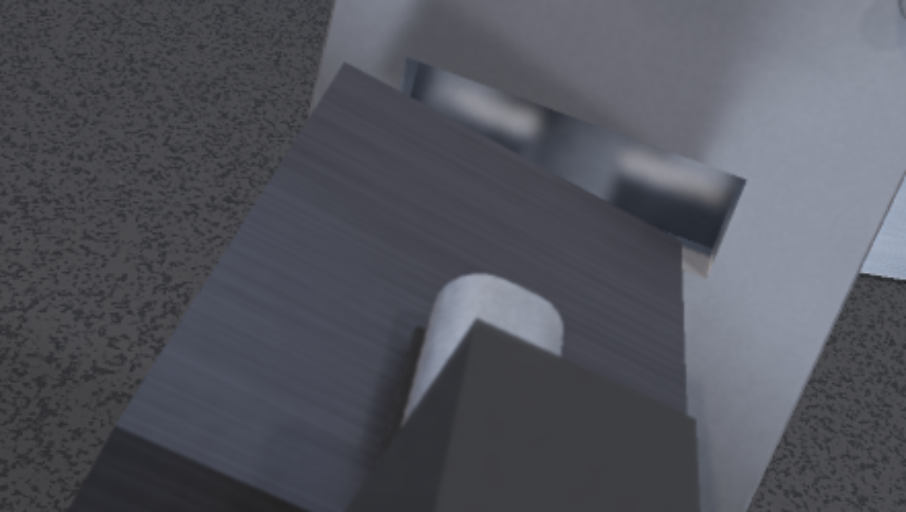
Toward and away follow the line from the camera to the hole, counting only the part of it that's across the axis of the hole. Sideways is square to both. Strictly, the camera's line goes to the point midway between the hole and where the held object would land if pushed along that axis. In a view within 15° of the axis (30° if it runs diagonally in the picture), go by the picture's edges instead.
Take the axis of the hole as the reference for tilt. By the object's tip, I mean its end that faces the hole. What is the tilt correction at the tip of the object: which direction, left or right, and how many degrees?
Right, 8°
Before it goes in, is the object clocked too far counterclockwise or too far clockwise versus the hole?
clockwise
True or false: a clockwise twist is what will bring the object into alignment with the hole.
False
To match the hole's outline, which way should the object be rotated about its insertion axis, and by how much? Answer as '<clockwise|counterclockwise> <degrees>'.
counterclockwise 14
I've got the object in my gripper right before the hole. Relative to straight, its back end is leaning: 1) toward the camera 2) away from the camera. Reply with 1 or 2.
1
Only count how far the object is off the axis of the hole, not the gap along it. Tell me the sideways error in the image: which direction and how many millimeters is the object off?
Left, 8 mm
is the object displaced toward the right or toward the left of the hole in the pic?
toward the left
